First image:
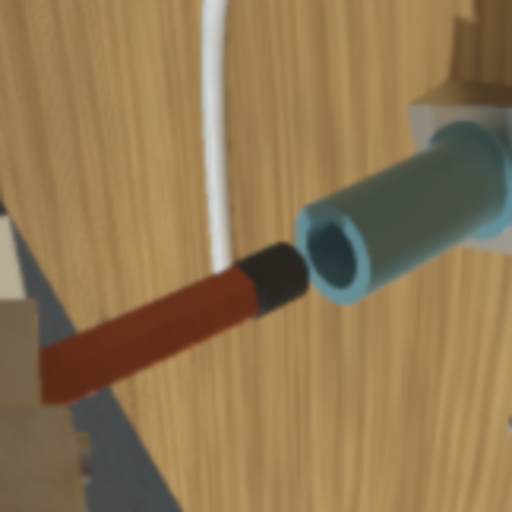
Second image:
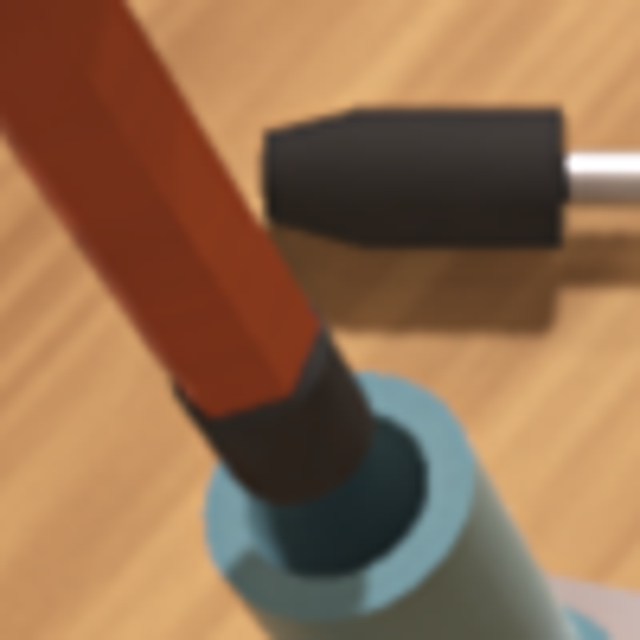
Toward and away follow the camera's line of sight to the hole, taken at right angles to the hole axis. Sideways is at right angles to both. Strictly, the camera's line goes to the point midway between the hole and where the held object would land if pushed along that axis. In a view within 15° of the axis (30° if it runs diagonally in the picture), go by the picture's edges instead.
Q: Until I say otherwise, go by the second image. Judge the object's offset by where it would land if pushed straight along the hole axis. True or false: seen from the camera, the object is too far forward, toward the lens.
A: True
